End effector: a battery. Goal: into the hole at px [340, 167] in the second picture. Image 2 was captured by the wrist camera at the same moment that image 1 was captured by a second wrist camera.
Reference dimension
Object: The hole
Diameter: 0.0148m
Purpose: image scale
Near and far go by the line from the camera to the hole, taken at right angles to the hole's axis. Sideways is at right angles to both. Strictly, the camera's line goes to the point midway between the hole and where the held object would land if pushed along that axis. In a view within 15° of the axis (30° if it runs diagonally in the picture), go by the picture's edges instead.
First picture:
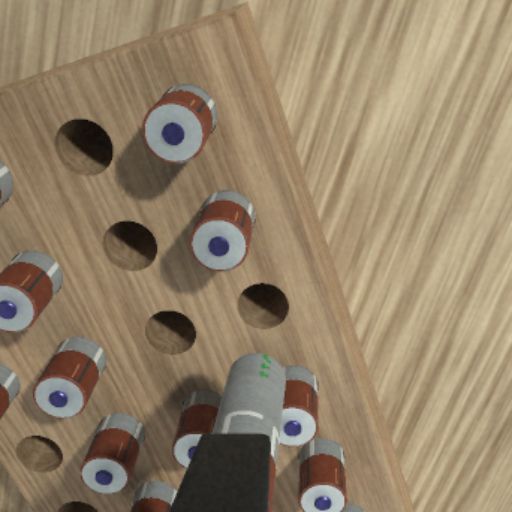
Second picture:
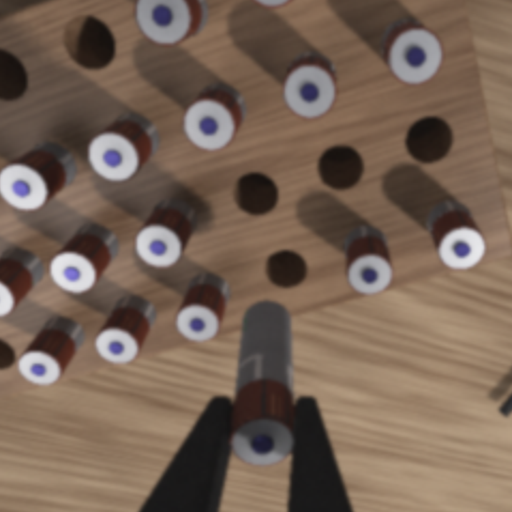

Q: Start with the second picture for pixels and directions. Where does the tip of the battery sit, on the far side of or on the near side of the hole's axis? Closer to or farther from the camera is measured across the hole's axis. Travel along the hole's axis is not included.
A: Far side
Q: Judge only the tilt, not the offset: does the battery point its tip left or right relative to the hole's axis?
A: Left
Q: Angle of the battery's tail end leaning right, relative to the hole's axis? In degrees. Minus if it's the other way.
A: +4
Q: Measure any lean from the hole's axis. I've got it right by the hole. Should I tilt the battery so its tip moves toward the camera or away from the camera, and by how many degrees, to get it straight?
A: Tip toward the camera, 2°
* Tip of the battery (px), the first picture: (257, 378)
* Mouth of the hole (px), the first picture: (130, 246)
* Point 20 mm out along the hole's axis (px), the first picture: (111, 277)
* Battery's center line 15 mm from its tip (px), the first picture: (251, 410)
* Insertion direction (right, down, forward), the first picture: [-0.01, -0.45, 0.89]
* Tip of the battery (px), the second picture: (267, 321)
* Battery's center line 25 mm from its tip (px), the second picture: (265, 372)
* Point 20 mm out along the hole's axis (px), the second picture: (342, 190)
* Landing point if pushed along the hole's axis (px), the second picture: (275, 270)
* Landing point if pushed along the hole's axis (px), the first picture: (264, 317)
